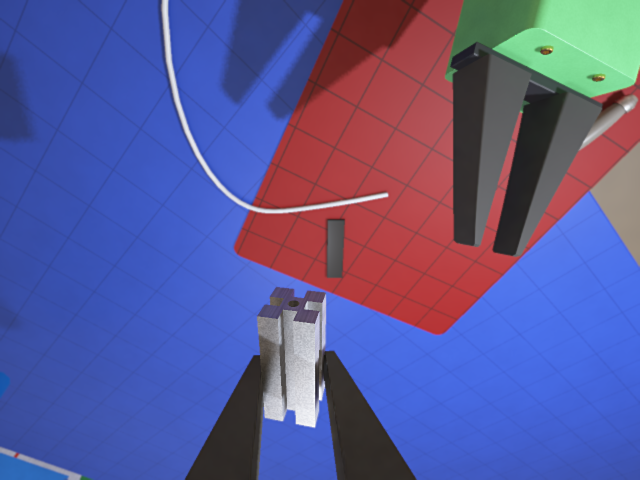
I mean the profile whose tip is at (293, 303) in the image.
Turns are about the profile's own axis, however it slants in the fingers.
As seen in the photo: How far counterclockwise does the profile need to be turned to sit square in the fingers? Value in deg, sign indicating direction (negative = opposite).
17

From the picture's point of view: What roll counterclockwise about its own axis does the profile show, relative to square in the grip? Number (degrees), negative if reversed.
-17

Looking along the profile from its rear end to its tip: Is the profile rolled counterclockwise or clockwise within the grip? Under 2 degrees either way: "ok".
Counterclockwise

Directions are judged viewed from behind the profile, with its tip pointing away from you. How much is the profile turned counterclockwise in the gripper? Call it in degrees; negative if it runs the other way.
17
